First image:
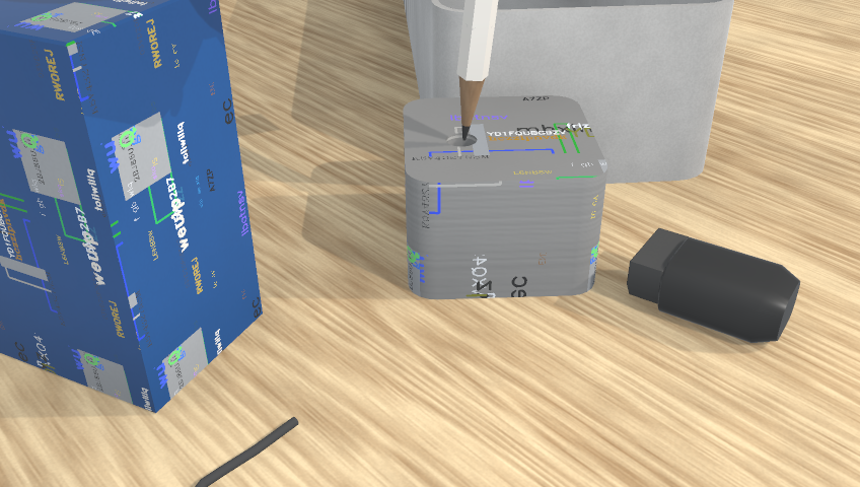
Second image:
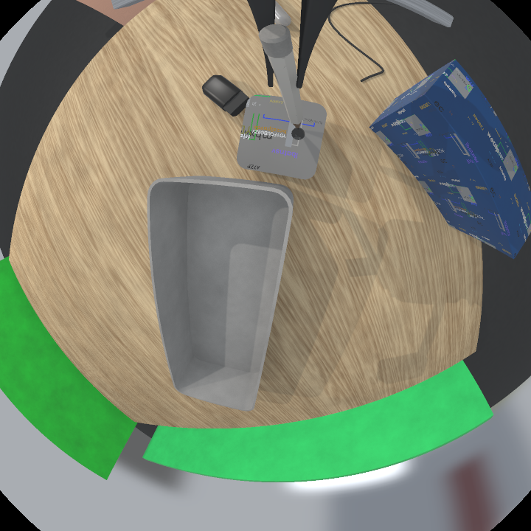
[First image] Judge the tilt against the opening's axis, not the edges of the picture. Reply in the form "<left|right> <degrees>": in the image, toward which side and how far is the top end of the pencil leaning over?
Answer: right 5
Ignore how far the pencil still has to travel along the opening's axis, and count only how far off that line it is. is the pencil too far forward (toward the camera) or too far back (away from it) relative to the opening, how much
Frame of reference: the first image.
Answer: too far forward, 3 mm
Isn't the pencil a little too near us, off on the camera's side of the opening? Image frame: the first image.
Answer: Yes
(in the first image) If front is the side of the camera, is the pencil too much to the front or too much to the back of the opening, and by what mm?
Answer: Too much to the front, 3 mm.
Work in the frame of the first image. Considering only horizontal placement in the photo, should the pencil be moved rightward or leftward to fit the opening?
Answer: It should be moved leftward.
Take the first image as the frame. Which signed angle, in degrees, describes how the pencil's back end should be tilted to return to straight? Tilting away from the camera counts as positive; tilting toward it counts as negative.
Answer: +5°
